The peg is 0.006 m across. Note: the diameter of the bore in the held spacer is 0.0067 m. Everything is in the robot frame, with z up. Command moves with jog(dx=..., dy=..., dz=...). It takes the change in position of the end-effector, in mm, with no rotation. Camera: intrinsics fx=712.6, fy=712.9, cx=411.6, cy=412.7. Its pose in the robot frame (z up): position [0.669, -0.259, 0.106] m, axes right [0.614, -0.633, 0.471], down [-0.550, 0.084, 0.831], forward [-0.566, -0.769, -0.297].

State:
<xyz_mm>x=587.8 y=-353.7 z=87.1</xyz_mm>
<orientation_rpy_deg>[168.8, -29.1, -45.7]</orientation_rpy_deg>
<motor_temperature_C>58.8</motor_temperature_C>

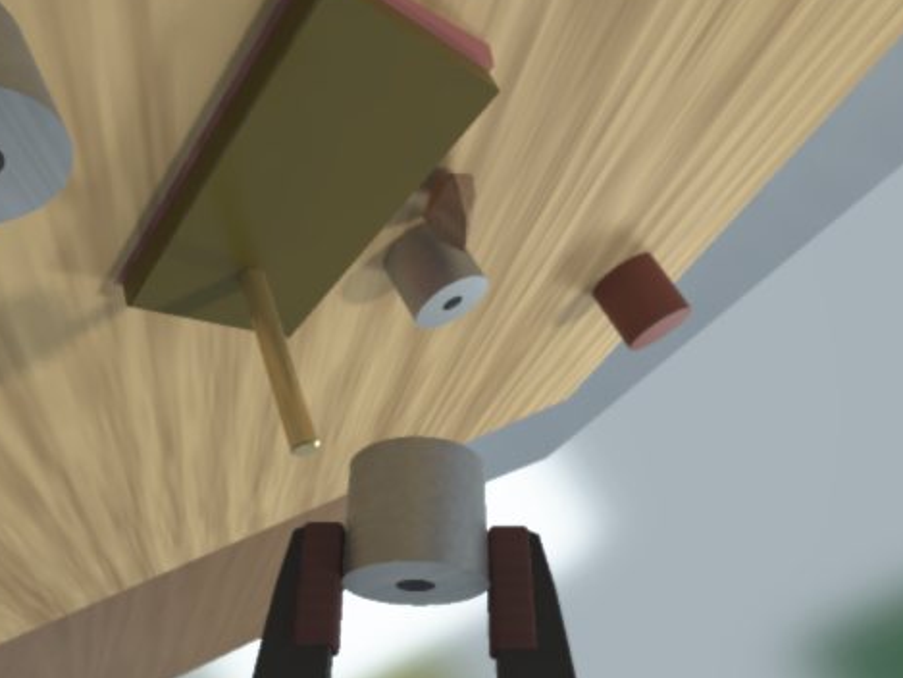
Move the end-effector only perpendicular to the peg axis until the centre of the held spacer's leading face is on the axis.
jog(dx=-20.9, dy=6.0, dz=-1.2)
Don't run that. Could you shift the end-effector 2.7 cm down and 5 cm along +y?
jog(dx=0.0, dy=50.0, dz=-27.0)
